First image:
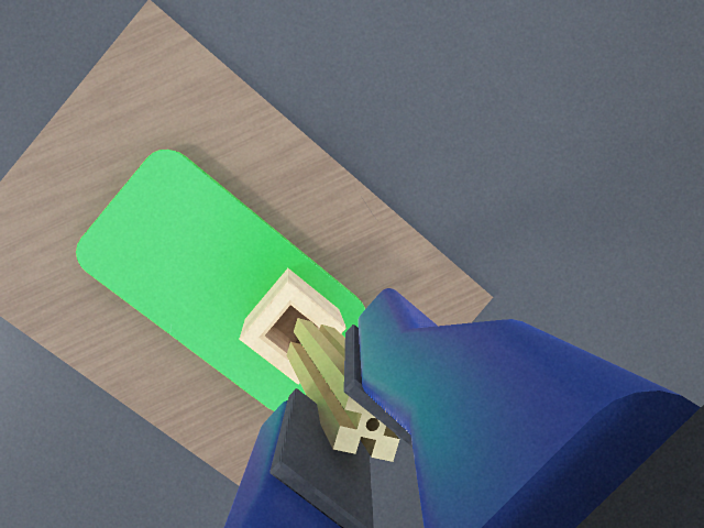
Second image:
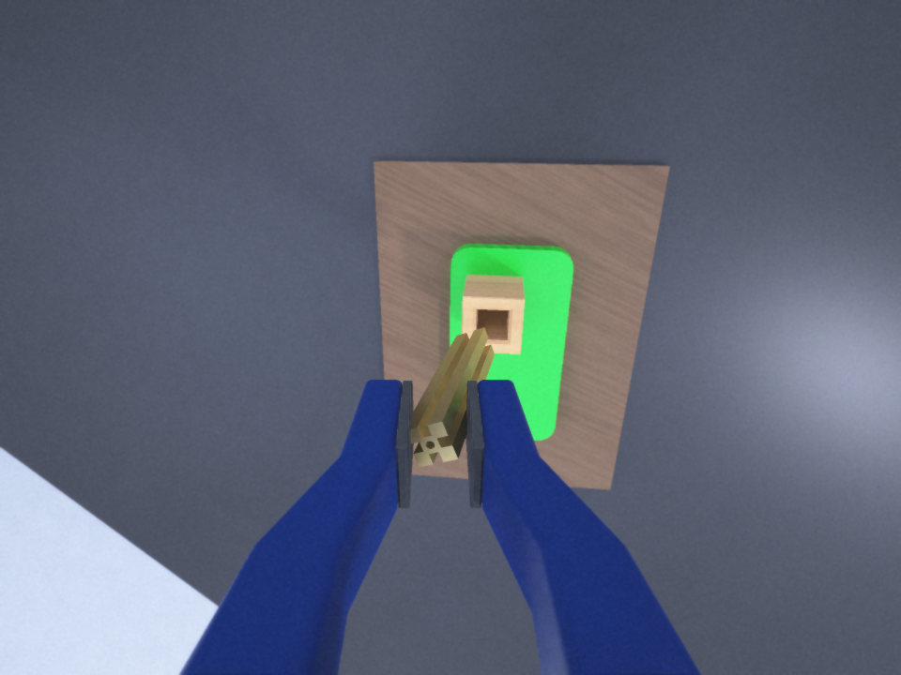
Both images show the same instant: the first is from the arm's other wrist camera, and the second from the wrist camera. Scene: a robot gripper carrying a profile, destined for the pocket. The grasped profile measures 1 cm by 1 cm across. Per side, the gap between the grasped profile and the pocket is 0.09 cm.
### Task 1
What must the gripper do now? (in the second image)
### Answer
Tilt the profile's rear end 7.1 deg to the right and 2.7 deg away from the viewer, pivoting on its tip. Twist it 22.7 deg clockwise, as seen from its rear end. Move the profile 5.0 mm to the right and 1.1 mm away from the viewer. Then guide it straight in.
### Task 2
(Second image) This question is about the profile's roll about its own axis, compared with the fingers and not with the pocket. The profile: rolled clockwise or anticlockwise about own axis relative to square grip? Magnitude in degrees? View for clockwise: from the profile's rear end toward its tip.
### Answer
Anticlockwise, 22.0 deg
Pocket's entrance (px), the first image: (293, 333)
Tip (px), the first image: (310, 341)
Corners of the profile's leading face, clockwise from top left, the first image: (297, 317), (334, 327), (323, 364), (286, 355)
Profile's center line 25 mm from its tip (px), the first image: (329, 366)
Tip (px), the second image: (475, 345)
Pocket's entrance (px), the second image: (492, 326)
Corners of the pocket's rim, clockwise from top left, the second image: (476, 310), (509, 311), (507, 341), (475, 340)
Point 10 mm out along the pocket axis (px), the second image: (491, 337)
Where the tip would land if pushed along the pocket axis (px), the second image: (478, 322)
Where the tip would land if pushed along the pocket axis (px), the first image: (307, 323)
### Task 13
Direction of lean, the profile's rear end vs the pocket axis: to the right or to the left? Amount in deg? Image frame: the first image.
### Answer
Right, 6.7 deg
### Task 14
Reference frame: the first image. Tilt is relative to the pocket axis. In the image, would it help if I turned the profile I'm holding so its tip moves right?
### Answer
Yes
